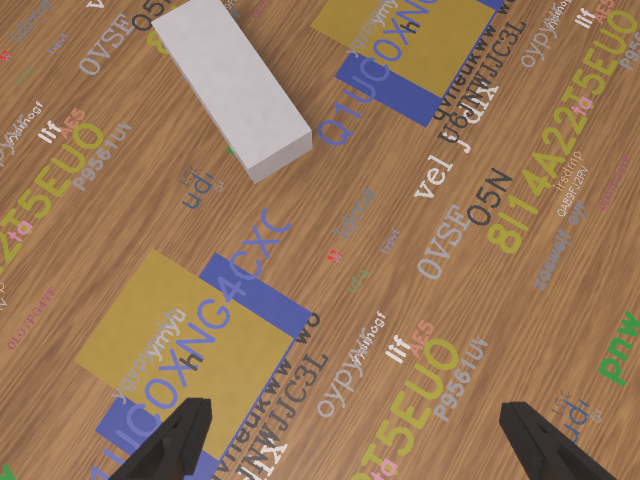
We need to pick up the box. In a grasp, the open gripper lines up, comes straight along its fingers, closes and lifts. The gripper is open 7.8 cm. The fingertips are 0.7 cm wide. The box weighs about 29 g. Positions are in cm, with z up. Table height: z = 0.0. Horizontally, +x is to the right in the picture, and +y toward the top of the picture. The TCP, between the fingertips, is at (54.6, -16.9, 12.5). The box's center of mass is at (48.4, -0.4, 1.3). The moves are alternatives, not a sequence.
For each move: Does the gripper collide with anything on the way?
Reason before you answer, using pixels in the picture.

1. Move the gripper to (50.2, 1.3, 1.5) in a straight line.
Path of the gripper's tip: (355, 409) to (264, 58)
Height above the table: 12.5 cm to 1.5 cm
After 19.5 cm, a finger hits the box at (197, 80).
Answer: Yes

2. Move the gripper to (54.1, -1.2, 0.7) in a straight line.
Path of the gripper's tip: (355, 409) to (327, 103)
Height above the table: 12.5 cm to 0.7 cm
After 16.4 cm, a finger hits the box at (256, 133).
Answer: Yes
